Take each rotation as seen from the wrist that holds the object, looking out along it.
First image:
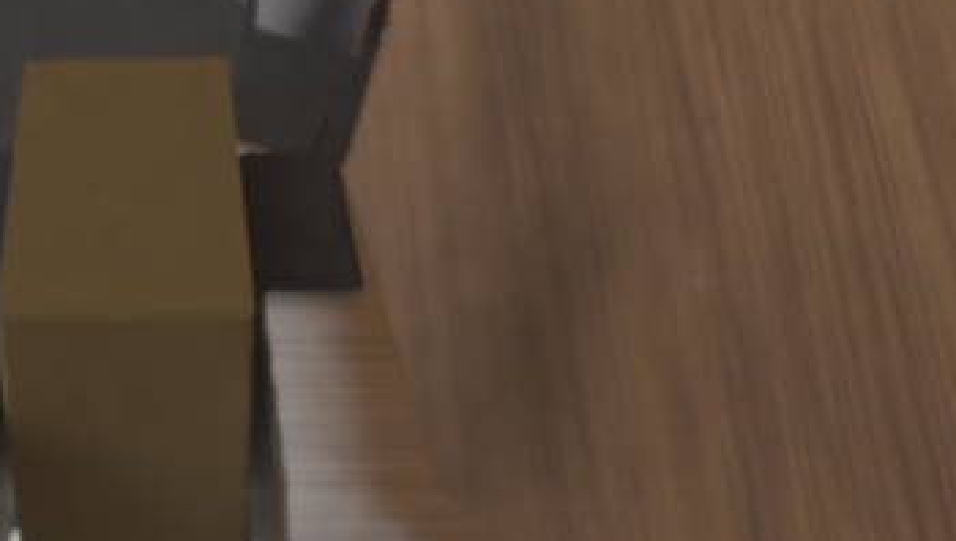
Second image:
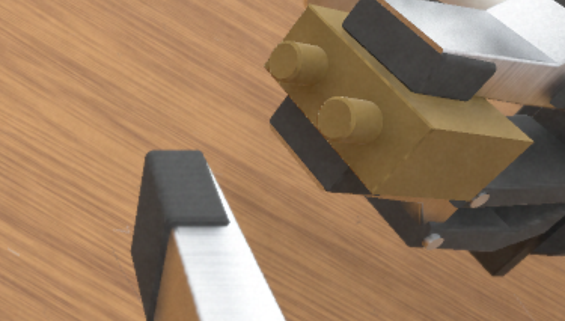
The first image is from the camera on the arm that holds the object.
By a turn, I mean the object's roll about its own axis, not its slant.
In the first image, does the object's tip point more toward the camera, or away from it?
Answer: away
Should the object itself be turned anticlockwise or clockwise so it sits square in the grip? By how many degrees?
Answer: 1 degree clockwise
